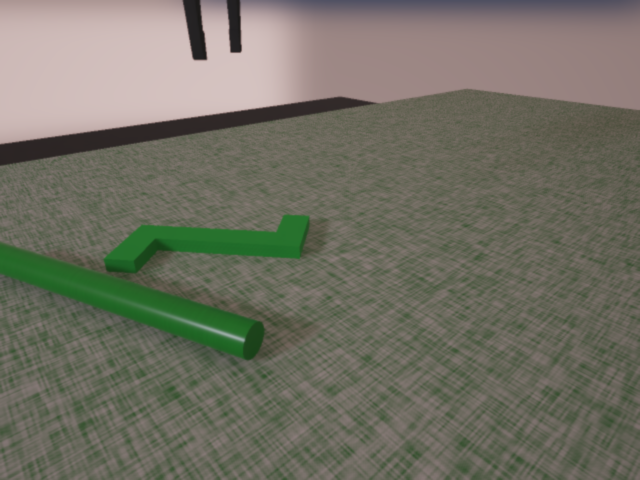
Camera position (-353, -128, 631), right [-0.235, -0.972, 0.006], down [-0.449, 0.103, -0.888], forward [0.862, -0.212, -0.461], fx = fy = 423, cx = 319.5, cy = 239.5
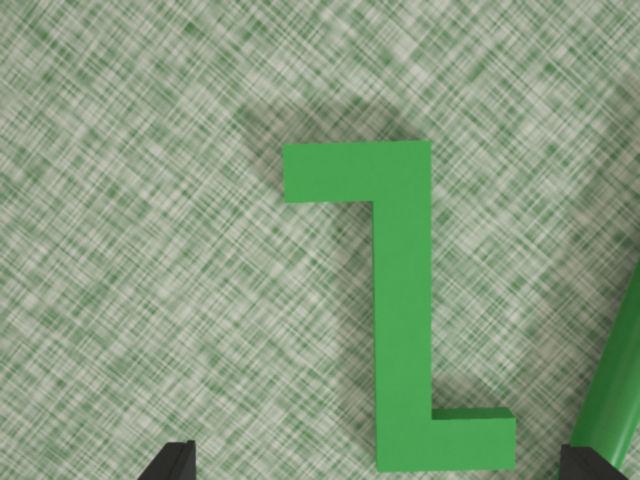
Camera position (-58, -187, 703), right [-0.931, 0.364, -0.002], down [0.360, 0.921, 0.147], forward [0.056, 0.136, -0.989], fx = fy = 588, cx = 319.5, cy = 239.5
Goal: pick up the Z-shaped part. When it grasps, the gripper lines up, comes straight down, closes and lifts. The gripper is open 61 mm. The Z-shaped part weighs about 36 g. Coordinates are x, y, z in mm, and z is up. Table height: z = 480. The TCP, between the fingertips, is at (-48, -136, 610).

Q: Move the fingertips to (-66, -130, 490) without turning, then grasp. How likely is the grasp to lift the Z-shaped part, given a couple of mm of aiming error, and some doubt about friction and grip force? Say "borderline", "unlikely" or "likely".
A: borderline

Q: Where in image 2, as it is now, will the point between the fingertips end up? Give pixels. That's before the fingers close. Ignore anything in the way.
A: (399, 289)

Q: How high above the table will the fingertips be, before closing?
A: 10 mm

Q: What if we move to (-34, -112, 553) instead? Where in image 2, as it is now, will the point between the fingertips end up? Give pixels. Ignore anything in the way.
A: (338, 446)

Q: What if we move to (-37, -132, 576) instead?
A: (322, 415)

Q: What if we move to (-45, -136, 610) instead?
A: (364, 466)
